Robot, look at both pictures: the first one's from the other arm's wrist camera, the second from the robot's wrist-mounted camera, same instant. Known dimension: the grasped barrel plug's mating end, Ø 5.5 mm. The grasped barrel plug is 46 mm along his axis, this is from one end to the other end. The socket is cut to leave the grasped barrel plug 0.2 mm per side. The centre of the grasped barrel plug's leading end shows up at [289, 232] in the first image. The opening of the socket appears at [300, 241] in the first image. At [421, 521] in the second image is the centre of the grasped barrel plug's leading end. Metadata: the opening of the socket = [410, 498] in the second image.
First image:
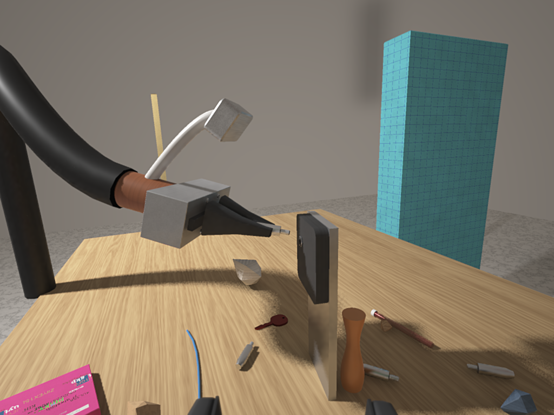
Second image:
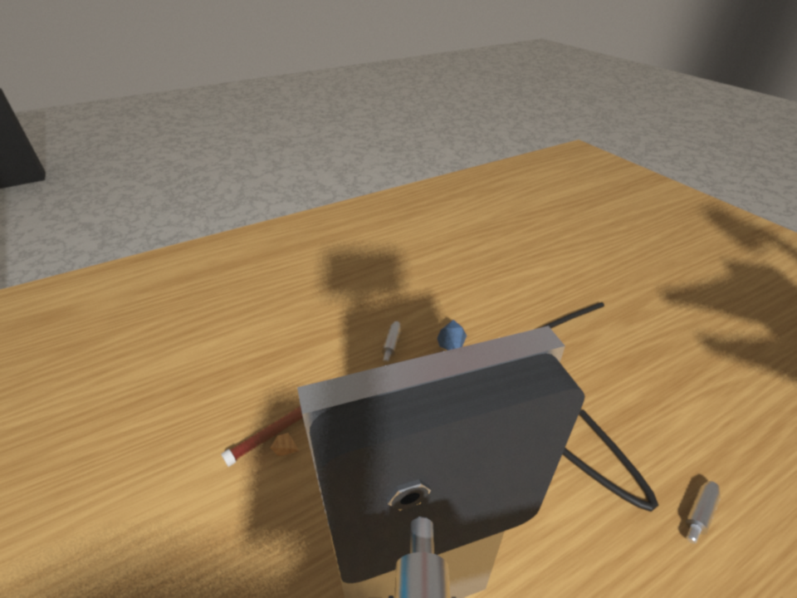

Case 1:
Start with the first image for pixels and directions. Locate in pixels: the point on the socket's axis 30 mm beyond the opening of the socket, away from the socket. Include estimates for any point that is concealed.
[274, 243]

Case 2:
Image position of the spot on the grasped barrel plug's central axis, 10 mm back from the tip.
[281, 231]

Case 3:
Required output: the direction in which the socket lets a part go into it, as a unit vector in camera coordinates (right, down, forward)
[0.98, -0.07, 0.17]

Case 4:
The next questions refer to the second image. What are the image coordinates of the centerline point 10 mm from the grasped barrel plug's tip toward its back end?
[422, 562]

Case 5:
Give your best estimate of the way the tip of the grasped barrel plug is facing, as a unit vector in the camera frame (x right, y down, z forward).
[0.03, -0.51, 0.86]

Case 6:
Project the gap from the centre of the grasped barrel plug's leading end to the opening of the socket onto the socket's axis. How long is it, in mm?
11.5 mm

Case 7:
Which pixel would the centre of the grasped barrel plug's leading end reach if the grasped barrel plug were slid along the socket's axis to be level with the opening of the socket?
[406, 479]

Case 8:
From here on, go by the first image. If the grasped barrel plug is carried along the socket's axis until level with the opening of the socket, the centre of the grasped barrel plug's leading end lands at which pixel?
[299, 231]

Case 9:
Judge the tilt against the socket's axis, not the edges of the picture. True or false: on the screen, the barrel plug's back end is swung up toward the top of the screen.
True

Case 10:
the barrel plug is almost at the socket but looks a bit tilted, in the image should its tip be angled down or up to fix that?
its tip should be angled up.

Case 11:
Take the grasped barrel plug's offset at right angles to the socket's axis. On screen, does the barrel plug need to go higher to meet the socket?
No

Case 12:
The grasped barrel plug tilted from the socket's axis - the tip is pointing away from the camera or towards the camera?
Towards

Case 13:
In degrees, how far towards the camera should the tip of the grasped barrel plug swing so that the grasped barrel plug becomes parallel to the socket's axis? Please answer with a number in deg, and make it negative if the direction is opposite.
-16.0

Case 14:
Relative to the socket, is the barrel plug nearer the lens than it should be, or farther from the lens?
Nearer

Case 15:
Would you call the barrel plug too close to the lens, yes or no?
Yes
